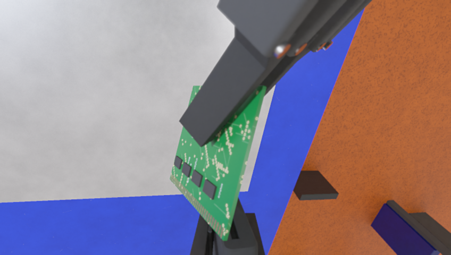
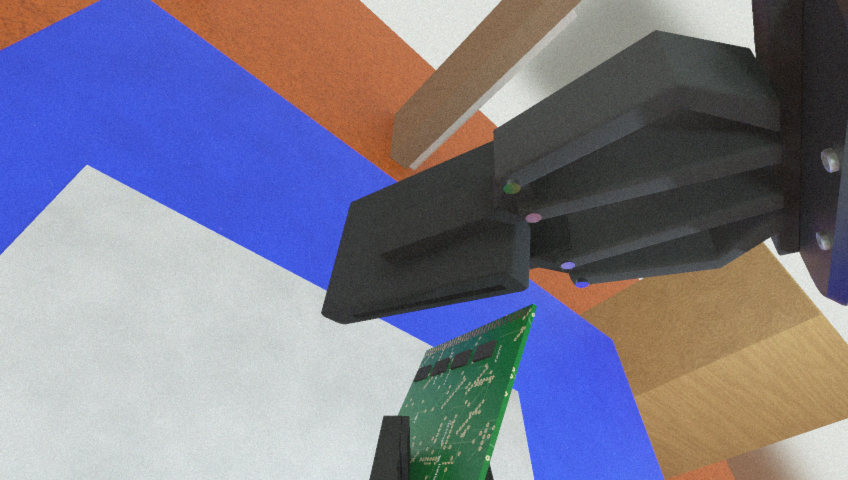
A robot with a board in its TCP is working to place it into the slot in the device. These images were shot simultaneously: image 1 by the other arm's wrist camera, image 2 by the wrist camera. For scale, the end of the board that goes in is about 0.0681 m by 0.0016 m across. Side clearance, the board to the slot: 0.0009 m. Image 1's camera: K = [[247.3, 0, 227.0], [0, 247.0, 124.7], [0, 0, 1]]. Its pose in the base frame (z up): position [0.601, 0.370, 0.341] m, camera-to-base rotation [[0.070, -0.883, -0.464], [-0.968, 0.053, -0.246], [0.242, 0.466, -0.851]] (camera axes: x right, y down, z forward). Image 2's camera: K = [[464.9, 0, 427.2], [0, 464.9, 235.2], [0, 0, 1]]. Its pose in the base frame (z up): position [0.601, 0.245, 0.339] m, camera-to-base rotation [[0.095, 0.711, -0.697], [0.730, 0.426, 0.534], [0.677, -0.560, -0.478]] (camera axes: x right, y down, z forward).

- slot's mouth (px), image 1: (225,200)
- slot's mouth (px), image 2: (419,303)

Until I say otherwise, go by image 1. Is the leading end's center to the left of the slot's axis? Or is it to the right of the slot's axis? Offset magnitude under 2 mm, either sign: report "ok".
left
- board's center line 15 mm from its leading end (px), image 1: (198,172)

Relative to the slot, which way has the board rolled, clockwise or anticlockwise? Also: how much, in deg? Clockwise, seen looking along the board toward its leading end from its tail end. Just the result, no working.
21.5° anticlockwise

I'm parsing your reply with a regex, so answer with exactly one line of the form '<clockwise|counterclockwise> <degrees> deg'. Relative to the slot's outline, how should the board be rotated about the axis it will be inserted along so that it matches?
clockwise 21.5 deg
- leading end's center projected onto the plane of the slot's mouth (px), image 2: (474,317)

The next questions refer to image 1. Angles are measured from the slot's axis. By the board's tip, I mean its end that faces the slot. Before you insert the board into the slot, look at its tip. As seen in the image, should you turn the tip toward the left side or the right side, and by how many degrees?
The right side, 15.8 degrees

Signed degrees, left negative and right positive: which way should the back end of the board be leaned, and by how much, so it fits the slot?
-15.8°
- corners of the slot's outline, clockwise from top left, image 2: (351,315), (501,284), (507,289), (357,318)
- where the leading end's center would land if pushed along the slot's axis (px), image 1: (191,212)

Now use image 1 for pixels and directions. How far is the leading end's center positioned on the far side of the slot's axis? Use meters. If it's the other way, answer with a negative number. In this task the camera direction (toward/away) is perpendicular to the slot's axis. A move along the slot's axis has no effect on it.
-0.0118
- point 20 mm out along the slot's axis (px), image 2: (410,360)

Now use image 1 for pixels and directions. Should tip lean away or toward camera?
away
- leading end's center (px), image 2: (473,331)
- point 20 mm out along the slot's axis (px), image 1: (224,164)
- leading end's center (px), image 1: (191,202)

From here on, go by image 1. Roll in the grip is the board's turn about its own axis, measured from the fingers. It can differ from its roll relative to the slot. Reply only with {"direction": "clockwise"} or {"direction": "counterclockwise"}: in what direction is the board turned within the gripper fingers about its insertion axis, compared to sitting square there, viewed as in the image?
{"direction": "clockwise"}

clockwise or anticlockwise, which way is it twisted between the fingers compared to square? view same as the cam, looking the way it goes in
clockwise

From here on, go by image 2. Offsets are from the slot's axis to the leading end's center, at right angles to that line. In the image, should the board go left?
Yes
